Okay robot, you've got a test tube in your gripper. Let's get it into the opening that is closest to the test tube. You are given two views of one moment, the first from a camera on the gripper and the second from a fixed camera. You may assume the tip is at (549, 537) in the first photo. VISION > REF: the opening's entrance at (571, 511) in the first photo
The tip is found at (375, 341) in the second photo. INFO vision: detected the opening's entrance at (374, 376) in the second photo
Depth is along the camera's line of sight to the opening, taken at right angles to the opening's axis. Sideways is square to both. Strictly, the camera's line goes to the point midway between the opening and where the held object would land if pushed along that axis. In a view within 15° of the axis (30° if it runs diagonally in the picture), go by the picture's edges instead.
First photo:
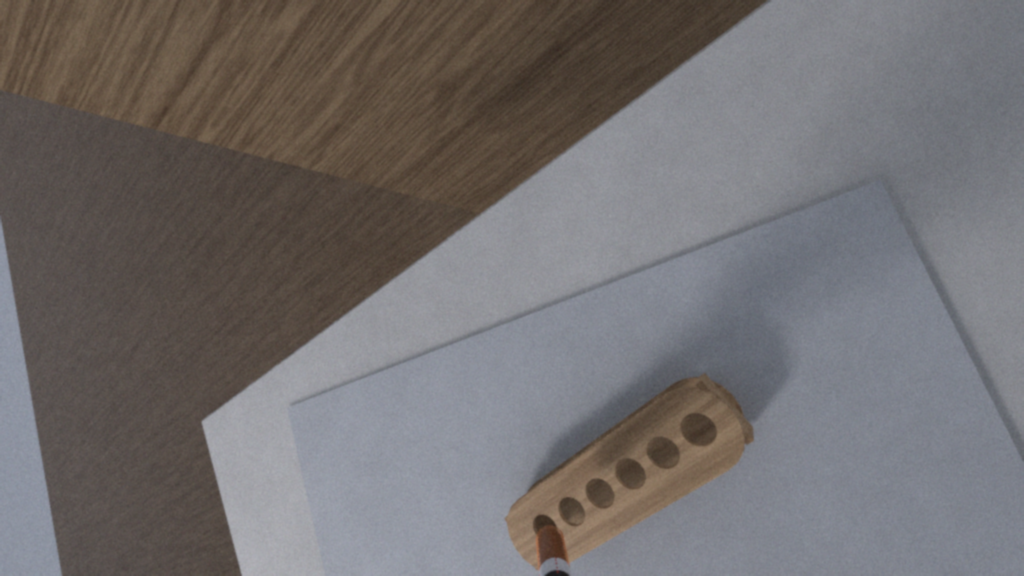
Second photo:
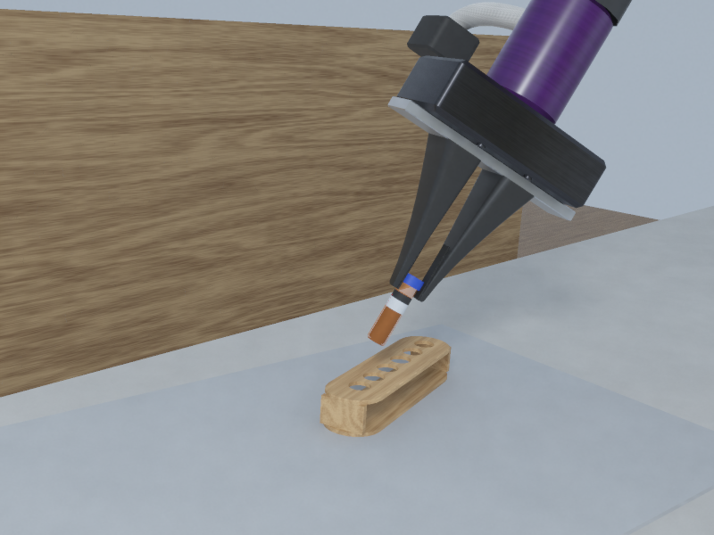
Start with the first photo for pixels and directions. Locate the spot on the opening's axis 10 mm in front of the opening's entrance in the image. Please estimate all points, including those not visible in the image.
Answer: (562, 523)
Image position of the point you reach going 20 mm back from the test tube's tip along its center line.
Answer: (555, 573)
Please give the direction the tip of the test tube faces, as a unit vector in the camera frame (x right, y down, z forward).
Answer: [0.00, 0.00, 1.00]
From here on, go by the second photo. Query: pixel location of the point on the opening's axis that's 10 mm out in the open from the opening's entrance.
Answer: (375, 359)
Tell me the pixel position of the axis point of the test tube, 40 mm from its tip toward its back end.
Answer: (412, 279)
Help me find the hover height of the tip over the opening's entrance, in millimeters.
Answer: 21.0 mm
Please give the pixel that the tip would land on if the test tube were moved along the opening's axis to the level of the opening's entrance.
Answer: (372, 376)
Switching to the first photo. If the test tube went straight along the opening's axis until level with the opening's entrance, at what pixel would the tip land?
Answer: (569, 511)
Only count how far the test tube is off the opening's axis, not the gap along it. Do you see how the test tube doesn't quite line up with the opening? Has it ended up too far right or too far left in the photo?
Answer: It's ended up too far left.
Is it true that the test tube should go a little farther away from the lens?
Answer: No
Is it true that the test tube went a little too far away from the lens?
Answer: Yes
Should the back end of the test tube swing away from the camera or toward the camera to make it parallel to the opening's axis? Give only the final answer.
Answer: away
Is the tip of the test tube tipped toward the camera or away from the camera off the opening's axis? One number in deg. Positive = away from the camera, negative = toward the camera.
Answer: 17.8
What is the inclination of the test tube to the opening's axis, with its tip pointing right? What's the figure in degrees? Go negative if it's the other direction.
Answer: -23.7
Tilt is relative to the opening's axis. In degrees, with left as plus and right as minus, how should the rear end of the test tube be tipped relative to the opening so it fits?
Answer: +23.7°
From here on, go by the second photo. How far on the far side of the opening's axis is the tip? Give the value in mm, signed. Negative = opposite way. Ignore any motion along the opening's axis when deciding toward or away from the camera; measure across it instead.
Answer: -0.6
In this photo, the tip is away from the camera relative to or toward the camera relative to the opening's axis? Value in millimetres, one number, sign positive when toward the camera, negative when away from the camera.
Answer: 0.6
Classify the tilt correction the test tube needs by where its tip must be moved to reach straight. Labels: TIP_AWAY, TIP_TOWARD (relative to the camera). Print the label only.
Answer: TIP_AWAY
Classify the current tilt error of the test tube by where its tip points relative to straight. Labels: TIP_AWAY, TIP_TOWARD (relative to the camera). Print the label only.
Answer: TIP_TOWARD
